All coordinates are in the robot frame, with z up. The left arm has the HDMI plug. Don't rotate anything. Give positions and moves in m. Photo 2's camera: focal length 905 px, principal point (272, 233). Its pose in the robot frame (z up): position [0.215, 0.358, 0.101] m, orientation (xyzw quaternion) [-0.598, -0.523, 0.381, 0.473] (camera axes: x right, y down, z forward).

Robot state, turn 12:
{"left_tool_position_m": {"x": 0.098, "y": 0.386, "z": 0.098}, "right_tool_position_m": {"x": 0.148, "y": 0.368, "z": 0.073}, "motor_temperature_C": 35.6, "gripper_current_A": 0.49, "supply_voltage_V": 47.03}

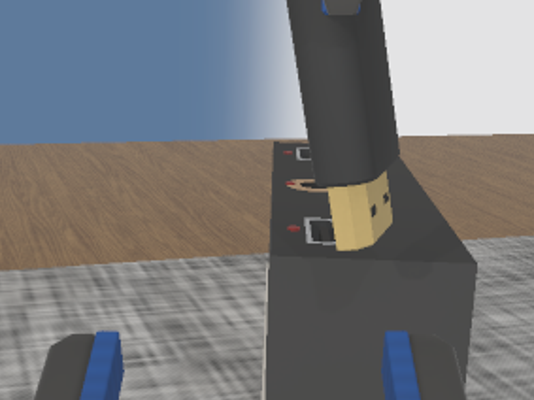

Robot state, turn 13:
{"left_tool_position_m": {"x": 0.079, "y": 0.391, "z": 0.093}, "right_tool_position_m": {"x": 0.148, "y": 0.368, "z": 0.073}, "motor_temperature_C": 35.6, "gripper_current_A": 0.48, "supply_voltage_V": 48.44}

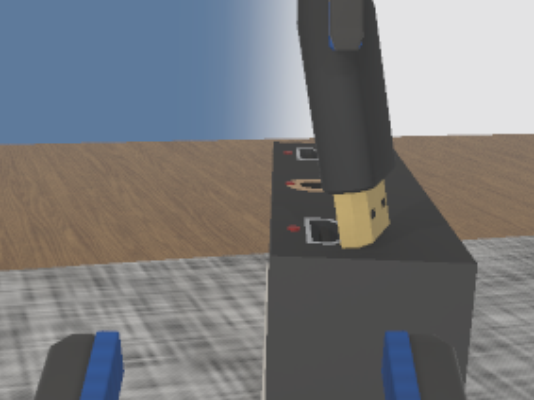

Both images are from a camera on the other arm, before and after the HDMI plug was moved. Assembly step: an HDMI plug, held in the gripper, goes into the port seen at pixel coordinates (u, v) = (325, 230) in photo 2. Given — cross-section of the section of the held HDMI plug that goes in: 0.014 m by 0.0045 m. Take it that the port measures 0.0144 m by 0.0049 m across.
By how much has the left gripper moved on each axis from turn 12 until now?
{"x": -0.019, "y": 0.005, "z": -0.005}
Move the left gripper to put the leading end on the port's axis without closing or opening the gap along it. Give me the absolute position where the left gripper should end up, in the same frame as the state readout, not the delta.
{"x": 0.073, "y": 0.385, "z": 0.093}
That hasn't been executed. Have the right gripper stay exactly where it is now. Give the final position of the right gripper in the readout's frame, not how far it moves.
{"x": 0.148, "y": 0.368, "z": 0.073}
